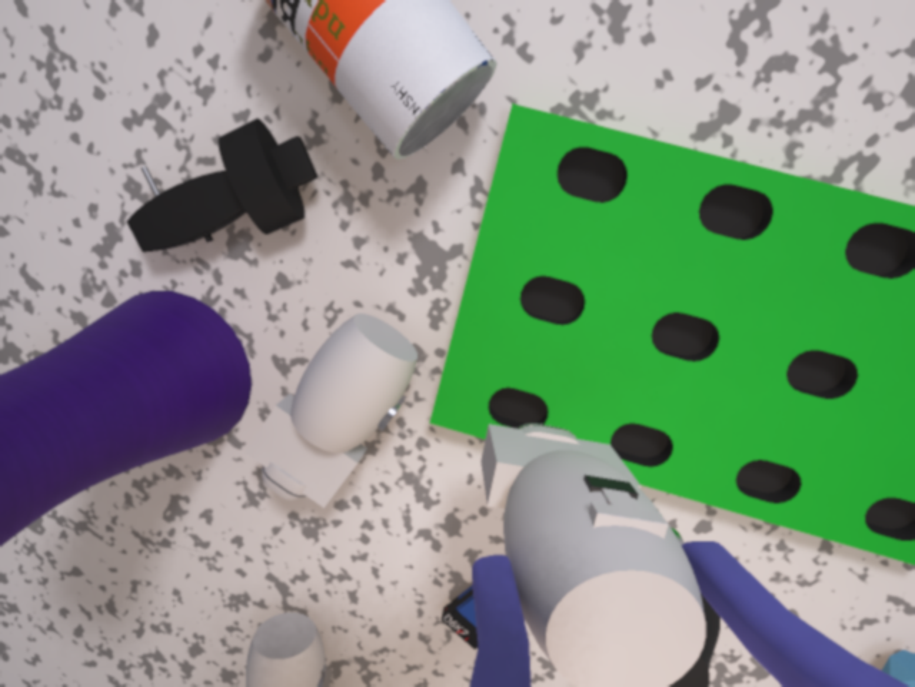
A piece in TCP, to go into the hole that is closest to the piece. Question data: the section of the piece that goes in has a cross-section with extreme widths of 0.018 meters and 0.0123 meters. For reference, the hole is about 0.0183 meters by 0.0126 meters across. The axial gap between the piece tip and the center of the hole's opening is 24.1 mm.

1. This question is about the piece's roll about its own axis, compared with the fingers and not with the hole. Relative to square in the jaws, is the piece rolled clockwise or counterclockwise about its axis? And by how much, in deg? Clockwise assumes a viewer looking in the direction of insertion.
14° clockwise
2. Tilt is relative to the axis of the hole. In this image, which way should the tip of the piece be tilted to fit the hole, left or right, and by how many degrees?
Right, 9 degrees
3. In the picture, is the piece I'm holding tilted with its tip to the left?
Yes
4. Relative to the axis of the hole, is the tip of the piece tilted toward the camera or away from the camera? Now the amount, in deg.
2° away
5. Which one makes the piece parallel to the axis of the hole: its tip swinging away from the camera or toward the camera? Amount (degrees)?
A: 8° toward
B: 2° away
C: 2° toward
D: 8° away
C
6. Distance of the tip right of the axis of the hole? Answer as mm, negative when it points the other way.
6.1
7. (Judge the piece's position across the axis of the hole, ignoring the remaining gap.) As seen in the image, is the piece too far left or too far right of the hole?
Too far right
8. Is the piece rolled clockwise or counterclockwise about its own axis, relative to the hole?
counterclockwise
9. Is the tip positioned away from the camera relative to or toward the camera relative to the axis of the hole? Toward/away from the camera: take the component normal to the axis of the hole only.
toward
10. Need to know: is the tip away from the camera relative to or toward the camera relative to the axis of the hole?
toward
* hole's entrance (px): (518, 409)
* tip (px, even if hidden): (540, 443)
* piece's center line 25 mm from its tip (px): (563, 493)
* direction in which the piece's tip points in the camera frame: [-0.02, -0.22, 0.97]
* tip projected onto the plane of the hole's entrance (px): (538, 406)
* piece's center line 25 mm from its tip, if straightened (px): (543, 498)
